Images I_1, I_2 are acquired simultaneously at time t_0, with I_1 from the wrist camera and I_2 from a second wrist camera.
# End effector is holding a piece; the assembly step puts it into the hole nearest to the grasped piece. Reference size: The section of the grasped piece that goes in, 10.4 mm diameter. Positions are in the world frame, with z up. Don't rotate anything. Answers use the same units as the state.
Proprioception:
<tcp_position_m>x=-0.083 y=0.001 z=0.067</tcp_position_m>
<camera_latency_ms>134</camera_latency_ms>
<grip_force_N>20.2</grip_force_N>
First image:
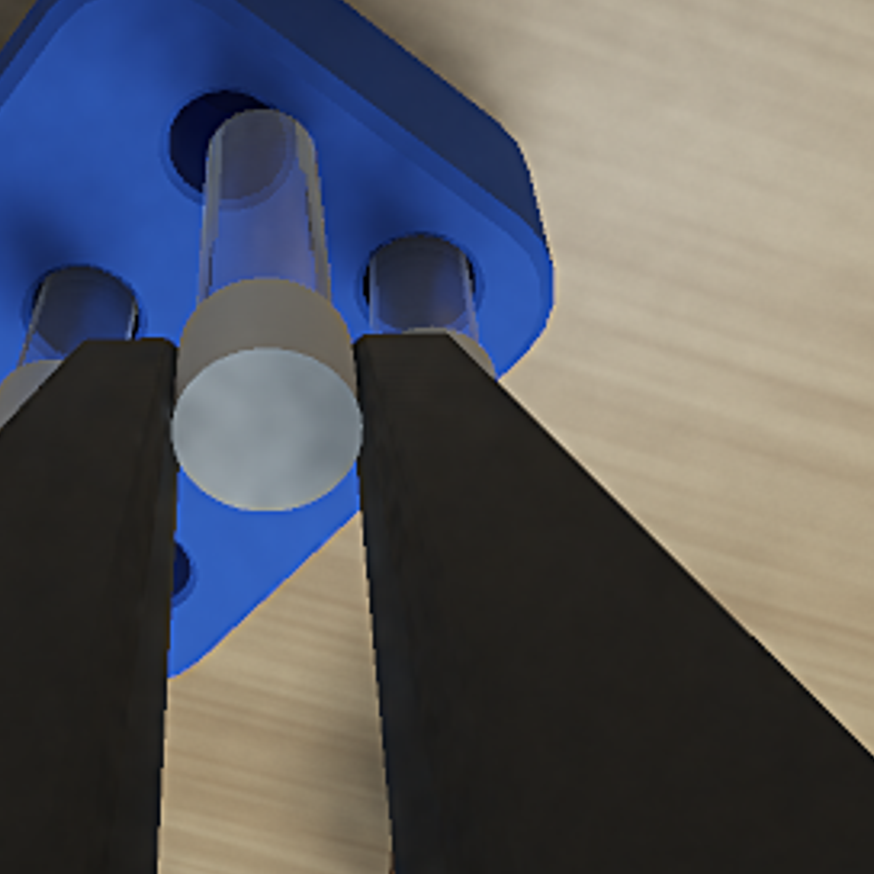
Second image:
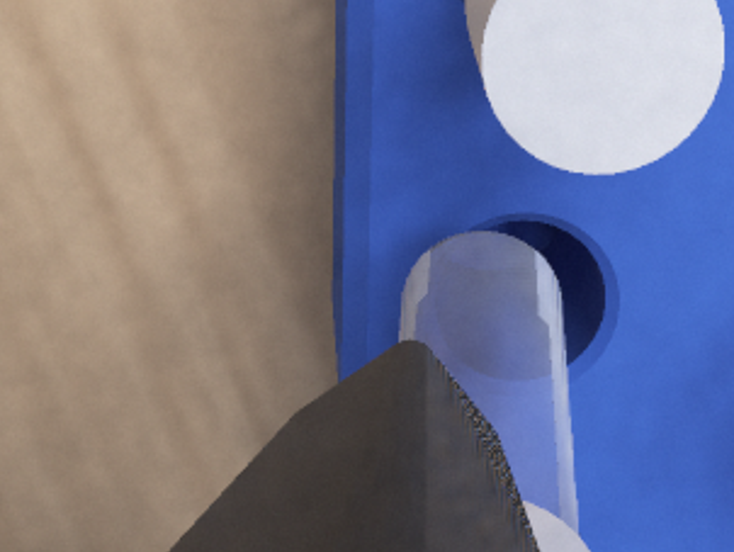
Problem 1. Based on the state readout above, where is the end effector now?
x=-0.083 y=0.001 z=0.067
